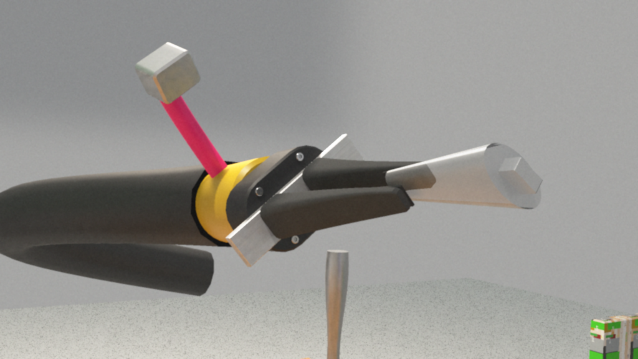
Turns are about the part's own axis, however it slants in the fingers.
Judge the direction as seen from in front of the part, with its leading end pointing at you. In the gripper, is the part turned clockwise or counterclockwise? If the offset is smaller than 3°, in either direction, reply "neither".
Counterclockwise
